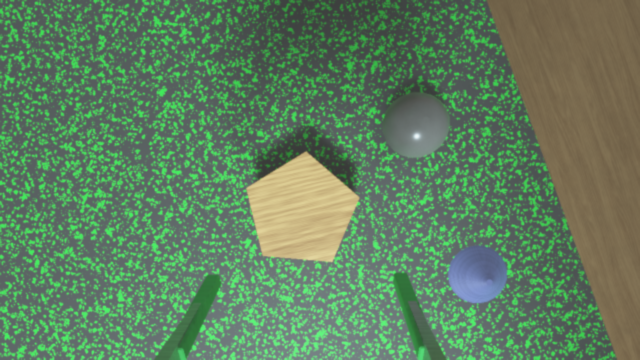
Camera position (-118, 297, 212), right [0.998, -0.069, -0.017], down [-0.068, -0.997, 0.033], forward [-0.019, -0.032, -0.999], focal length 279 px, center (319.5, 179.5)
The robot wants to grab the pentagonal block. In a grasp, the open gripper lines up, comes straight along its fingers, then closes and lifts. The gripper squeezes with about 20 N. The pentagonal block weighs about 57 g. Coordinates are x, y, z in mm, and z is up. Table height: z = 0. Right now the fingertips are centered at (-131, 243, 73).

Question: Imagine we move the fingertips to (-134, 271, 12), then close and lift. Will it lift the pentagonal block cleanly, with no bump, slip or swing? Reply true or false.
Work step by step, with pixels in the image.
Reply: Open fingertips: (244, 209) and (366, 207)
Their height above the table: 12 mm
Way in: clear.
The fingers overlap it by 14 mm from their tips.
Width at the pads: 69 mm
Once gripped, the pads press on it about 20° from head-on.
Weight: about 57 g
Center of mass: (302, 208)
The pads can hold that.
Answer: true
